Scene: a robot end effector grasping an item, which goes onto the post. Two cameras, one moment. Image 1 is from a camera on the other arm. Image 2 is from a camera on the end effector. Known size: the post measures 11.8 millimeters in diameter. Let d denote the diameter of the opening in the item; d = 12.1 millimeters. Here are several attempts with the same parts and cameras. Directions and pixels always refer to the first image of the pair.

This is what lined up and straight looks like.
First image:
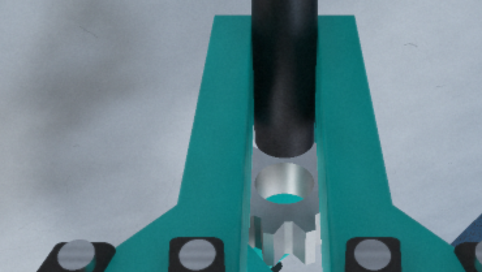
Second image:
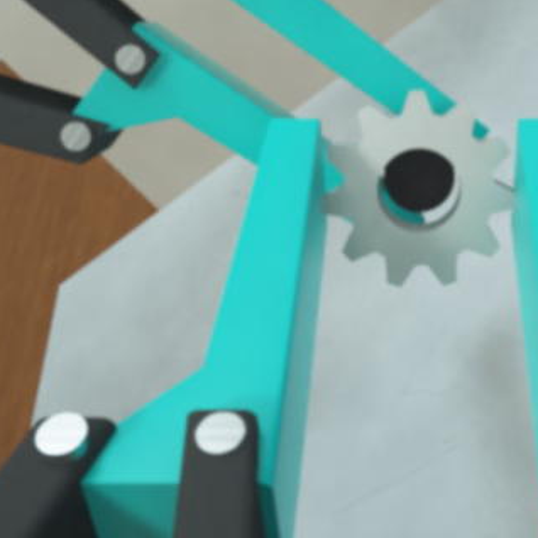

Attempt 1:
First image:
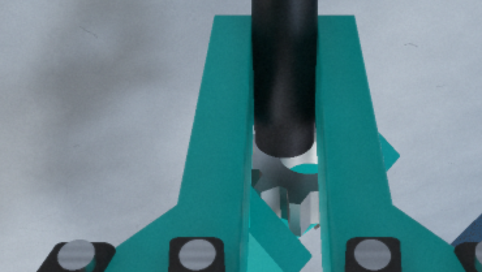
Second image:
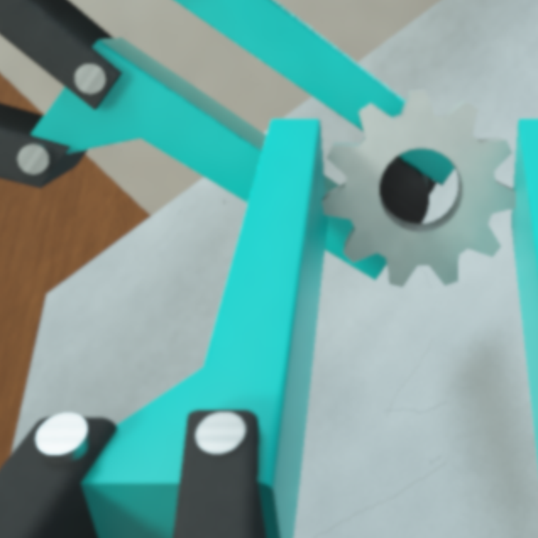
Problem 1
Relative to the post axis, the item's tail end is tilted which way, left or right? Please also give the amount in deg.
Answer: 1.5° right

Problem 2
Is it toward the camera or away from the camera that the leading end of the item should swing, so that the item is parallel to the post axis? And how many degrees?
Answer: 2.2° away

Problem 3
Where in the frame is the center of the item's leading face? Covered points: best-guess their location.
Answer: (308, 152)

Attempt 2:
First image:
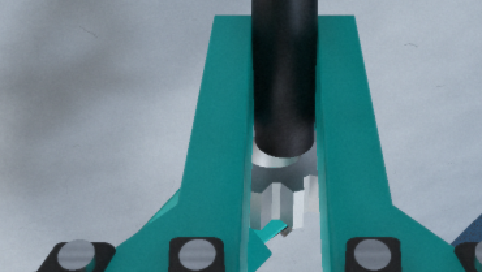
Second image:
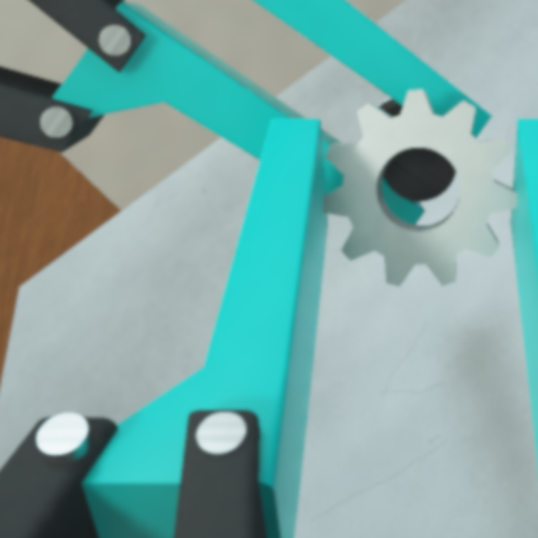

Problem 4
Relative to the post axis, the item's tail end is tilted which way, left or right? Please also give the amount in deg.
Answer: 1.2° left

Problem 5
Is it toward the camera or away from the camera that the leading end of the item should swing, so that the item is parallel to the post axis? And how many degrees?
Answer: 5.7° toward

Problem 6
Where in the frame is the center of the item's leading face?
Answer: (272, 149)

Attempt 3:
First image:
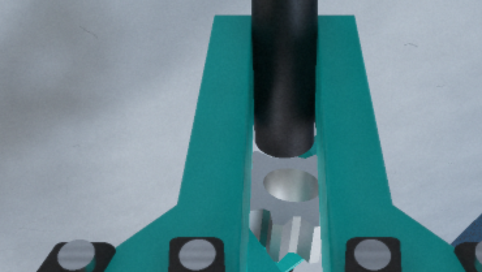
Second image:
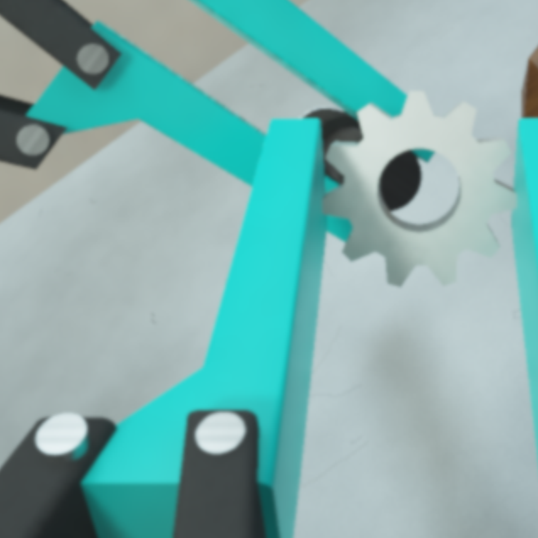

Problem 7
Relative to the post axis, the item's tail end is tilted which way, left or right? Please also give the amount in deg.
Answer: 6.2° left

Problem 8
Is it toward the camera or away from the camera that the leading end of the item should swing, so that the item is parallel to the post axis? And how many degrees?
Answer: 8.7° toward

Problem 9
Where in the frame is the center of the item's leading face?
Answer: (292, 184)

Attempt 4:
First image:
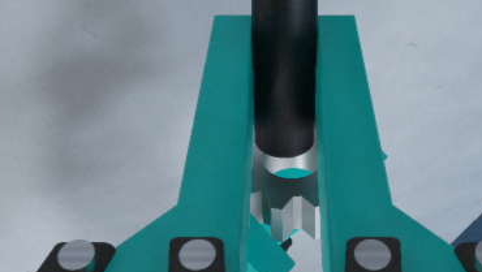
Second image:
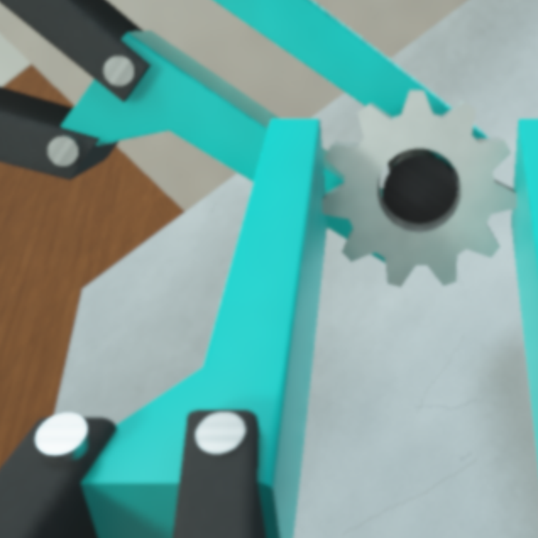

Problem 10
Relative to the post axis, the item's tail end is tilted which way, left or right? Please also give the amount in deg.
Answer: 1.2° right

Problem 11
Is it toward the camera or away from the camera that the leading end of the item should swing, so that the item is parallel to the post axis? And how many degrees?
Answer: 1.5° away

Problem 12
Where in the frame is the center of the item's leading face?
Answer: (292, 156)

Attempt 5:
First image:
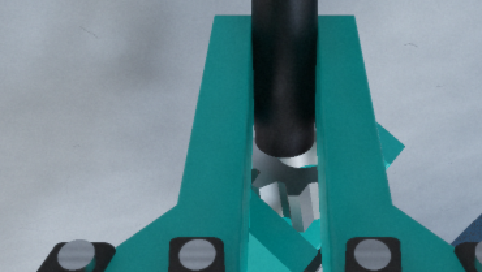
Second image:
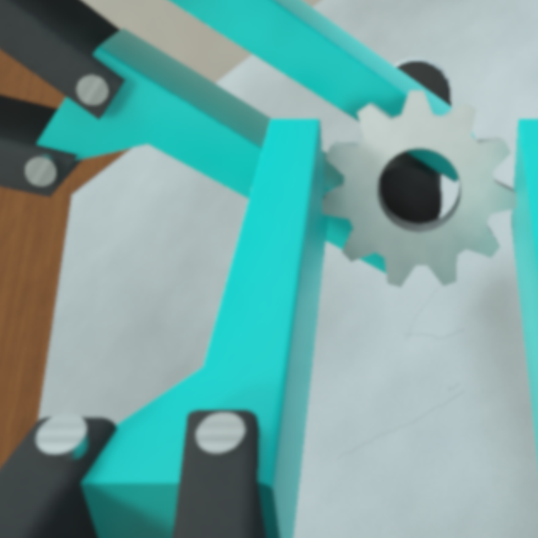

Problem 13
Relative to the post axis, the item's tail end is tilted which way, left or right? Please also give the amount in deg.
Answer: 7.5° right

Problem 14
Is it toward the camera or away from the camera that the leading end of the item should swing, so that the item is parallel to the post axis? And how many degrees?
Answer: 3.8° toward

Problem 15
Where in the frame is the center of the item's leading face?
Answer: (306, 148)
